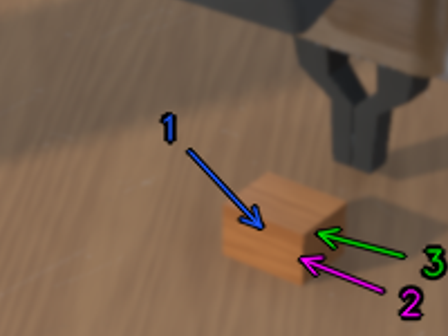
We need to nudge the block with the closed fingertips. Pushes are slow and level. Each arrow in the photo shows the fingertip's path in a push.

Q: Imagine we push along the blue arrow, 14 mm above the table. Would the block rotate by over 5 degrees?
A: Yes
